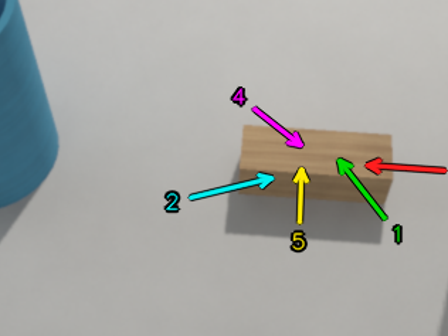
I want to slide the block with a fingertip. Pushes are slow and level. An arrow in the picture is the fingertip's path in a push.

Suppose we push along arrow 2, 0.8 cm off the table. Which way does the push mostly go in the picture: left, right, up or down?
right

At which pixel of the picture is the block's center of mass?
(314, 164)

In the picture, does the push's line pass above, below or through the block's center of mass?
Through it

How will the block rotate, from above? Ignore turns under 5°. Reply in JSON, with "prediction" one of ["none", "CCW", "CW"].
{"prediction": "none"}
